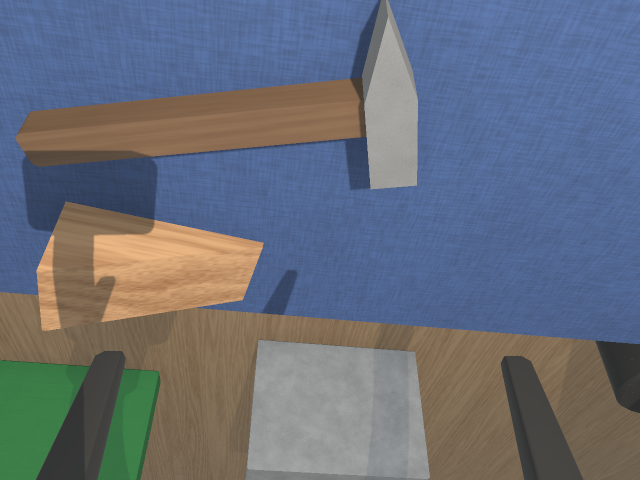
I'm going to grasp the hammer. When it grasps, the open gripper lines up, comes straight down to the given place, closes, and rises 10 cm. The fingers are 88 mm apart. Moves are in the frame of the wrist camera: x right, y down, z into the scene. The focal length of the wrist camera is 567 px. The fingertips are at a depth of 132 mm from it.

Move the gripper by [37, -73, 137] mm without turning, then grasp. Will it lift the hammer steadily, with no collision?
Yes.

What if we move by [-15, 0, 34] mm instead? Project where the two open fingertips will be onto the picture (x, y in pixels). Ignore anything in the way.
[115, 331] and [415, 335]

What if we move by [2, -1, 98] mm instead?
[212, 303] and [429, 306]
